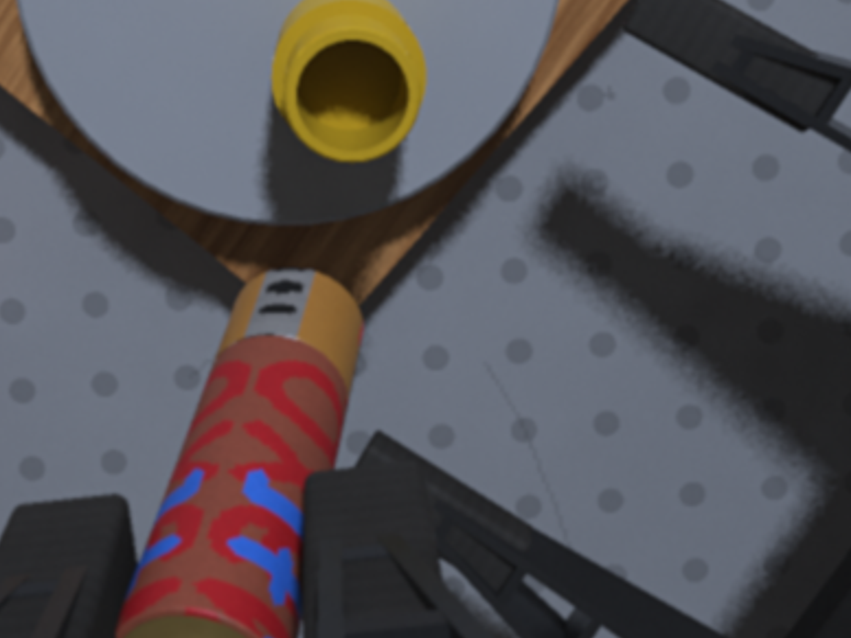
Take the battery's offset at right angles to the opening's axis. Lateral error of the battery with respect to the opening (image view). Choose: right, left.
Left
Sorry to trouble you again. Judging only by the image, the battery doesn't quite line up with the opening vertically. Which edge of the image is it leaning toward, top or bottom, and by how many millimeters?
Bottom, 19 mm
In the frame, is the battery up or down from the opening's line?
It's down from the line in the frame.
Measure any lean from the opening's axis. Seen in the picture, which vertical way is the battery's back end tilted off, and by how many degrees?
Down, 15.8°
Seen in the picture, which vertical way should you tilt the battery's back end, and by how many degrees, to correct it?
Up, 15.8°
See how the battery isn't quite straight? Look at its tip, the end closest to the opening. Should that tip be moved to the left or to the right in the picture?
Left
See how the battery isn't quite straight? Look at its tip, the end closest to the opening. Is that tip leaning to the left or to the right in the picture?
Right
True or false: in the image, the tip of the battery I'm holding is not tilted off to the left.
True
